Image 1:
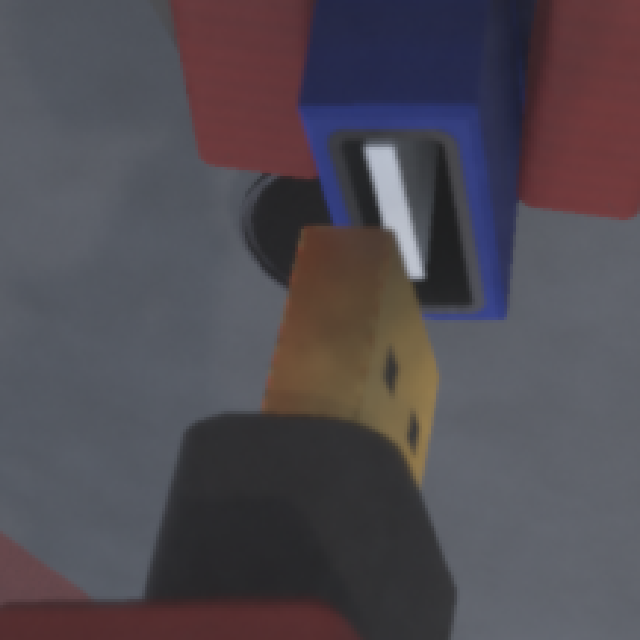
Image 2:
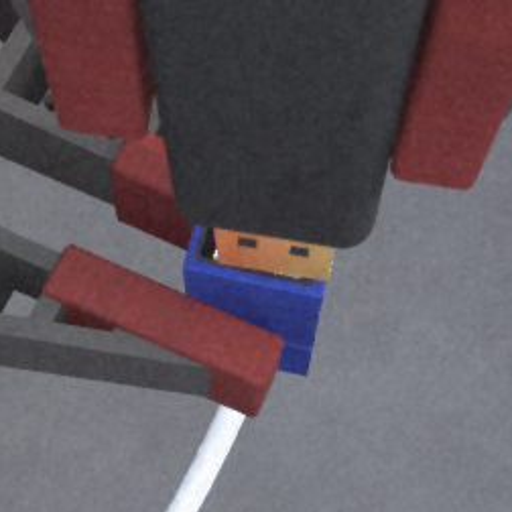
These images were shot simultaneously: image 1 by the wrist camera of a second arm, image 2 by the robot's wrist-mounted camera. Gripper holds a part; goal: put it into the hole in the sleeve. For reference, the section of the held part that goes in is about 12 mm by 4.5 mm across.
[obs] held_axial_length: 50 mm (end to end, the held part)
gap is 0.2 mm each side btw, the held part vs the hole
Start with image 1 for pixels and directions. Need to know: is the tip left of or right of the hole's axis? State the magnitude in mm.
left, 1.2 mm
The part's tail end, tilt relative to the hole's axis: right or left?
left
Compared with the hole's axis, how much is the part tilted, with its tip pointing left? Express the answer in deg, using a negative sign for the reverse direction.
-3
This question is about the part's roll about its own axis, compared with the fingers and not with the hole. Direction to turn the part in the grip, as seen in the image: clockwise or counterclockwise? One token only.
counterclockwise
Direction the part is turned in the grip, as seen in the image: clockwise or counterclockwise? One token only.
clockwise
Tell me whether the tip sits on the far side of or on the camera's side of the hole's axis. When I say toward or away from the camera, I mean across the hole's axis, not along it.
far side
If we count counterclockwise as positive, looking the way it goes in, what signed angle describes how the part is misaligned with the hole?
2°
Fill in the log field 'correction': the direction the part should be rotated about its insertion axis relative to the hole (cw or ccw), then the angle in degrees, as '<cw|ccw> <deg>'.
cw 2
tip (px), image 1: [377, 305]
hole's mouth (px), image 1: [412, 229]
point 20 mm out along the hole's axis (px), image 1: [364, 600]
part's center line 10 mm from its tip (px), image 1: [342, 478]
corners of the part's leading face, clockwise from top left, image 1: [301, 222], [396, 223], [441, 376], [361, 372]
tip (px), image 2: [276, 254]
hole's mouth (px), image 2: [259, 249]
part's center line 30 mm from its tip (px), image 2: [281, 59]
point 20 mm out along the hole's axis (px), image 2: [265, 131]
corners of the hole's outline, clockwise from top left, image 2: [209, 218], [318, 242], [310, 280], [200, 256]
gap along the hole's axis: 3.0 mm
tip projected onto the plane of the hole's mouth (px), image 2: [275, 268]
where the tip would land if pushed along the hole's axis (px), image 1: [383, 256]
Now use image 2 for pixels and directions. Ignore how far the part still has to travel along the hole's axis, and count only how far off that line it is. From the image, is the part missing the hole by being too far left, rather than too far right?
No
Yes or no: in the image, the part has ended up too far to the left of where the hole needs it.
No
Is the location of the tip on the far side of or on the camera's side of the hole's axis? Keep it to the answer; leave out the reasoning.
camera's side
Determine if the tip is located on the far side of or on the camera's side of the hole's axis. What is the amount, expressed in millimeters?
camera's side, 2.1 mm
